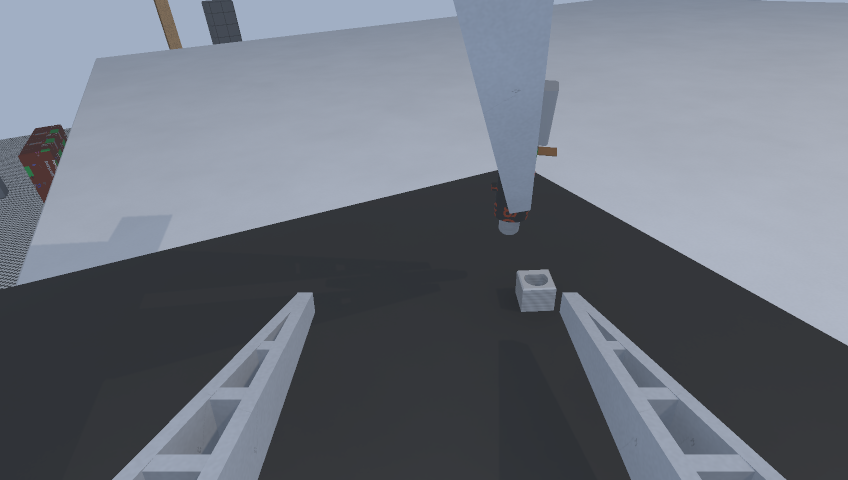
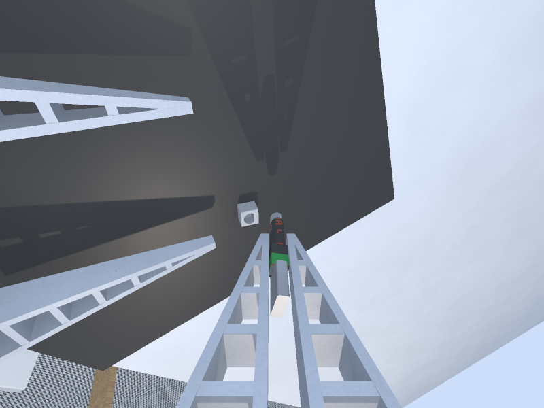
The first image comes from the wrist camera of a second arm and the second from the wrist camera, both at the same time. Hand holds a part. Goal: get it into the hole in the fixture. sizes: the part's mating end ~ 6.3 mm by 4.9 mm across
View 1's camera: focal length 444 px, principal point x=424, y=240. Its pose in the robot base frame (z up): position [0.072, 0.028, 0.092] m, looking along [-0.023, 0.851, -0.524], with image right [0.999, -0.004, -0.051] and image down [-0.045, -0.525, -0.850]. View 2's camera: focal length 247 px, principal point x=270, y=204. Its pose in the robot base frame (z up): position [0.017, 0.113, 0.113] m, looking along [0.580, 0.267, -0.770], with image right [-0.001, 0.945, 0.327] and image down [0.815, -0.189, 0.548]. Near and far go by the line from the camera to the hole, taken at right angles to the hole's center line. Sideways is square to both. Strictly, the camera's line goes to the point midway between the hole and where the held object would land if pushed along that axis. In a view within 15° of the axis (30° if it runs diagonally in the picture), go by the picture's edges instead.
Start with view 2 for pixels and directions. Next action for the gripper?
Swing the part's tail end 18° to the right and 7° further from the camera, pivoting on its tip. Twist it 11° anticlockwise, as seen from its tail end. Shift the part 12.7 mm to the left and 3.0 mm further from the camera. Then slide it straight in.

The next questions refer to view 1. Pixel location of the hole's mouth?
x=536, y=278

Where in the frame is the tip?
x=508, y=227

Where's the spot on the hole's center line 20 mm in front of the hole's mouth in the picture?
x=541, y=221

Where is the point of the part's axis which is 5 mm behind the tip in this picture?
x=510, y=217

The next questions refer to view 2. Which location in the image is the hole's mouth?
x=250, y=218

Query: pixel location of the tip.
x=276, y=217

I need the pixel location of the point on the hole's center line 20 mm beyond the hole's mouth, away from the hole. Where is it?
x=261, y=242

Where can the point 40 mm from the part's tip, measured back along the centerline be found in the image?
x=278, y=283

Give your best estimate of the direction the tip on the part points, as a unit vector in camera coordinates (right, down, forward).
[0.00, -0.58, 0.82]

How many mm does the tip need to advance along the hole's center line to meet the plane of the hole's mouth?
12.1 mm

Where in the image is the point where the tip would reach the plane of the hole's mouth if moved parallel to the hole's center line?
x=268, y=204

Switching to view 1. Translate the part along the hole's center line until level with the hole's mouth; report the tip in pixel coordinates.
x=506, y=259
